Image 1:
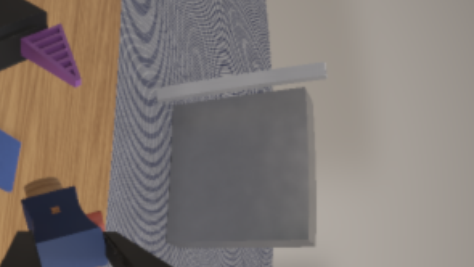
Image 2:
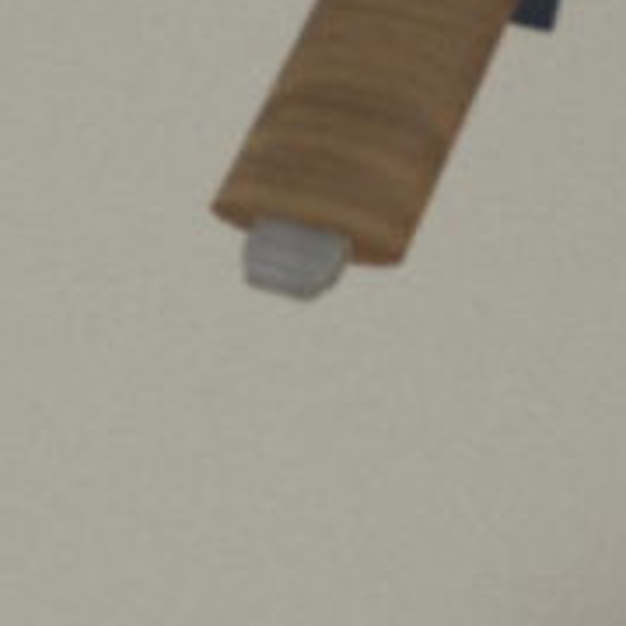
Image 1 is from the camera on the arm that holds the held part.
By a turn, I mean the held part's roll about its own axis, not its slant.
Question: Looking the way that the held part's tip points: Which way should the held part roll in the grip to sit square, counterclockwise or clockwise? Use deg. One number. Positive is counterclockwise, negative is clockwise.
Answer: -15
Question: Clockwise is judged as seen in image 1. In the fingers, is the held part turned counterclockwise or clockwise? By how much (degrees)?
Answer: 15° counterclockwise
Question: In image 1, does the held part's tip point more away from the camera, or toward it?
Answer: Away
